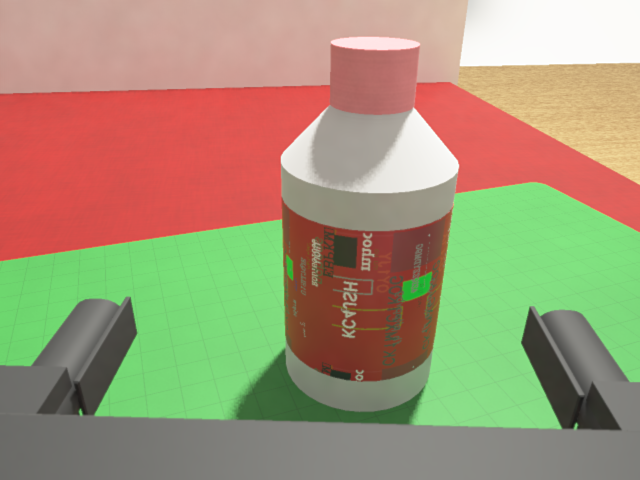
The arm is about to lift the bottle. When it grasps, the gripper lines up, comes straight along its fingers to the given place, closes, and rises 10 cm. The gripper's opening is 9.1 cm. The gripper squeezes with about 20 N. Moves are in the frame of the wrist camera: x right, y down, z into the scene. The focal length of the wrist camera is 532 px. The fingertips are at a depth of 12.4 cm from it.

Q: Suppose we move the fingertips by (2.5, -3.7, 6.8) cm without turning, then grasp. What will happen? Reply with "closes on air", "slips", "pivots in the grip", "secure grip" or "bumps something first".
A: secure grip

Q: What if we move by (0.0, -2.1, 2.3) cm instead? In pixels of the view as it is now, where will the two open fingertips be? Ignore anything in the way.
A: (163, 226) and (493, 233)
